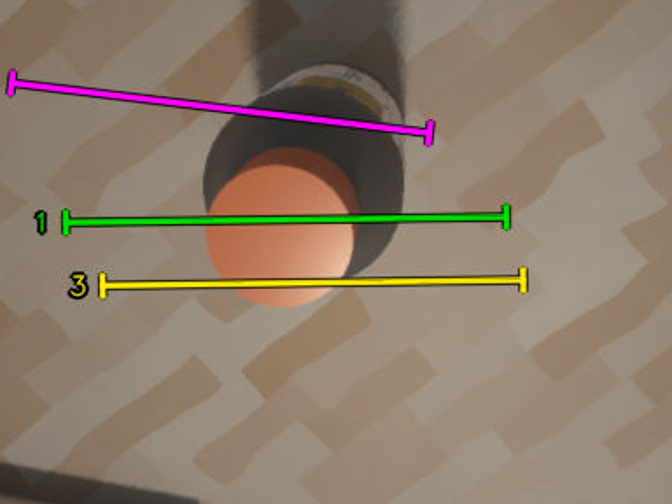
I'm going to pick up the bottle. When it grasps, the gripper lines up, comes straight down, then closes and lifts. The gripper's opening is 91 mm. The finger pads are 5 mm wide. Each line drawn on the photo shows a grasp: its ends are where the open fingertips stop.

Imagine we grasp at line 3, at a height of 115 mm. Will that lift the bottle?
No
